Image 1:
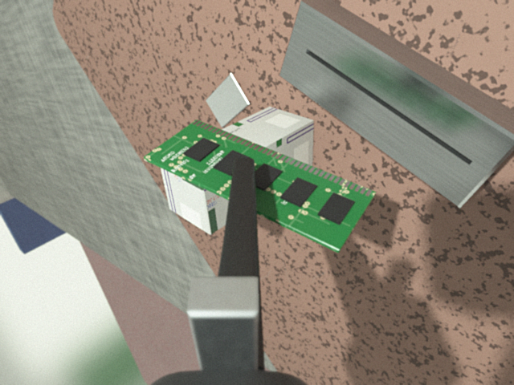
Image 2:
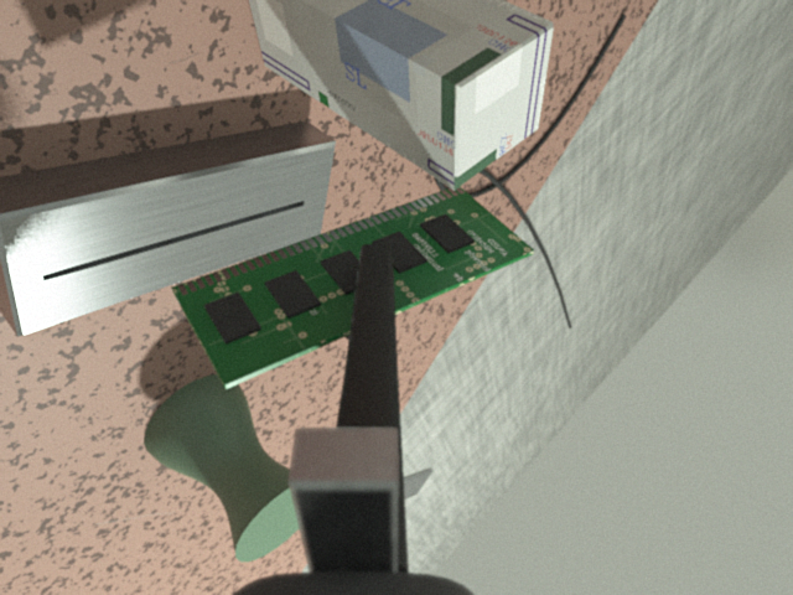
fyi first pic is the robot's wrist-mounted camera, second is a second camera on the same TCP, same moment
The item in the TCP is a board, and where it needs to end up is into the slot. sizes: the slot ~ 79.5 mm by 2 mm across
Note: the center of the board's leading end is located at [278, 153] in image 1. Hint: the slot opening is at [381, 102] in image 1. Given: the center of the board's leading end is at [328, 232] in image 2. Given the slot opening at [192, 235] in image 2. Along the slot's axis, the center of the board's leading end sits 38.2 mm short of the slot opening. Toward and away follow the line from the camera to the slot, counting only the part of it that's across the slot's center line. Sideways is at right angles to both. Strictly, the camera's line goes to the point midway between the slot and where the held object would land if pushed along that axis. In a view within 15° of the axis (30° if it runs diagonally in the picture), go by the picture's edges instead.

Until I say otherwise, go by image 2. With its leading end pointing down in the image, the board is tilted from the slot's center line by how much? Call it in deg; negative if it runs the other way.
-8

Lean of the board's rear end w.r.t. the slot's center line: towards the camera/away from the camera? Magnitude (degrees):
towards, 8°

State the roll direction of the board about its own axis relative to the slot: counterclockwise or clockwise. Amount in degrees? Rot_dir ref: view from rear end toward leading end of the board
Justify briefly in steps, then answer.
Across its leading end, its midline runs from [179, 286] to [452, 188]
Matched to the slot, that would run from [175, 259] to [447, 212]
So it's rolled about 12° counterclockwise
Answer: counterclockwise, 12°
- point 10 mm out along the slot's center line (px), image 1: [367, 110]
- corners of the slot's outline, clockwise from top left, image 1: [309, 50], [469, 158], [465, 162], [308, 54]
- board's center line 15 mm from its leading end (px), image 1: [257, 174]
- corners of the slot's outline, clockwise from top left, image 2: [48, 273], [300, 201], [300, 206], [49, 279]
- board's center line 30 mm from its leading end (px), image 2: [393, 307]
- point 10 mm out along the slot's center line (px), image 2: [211, 254]
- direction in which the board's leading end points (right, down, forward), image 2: [-0.54, -0.61, 0.58]
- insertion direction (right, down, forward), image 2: [-0.69, -0.56, 0.46]
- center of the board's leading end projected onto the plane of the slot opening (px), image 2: [240, 162]
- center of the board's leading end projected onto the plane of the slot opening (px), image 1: [335, 120]
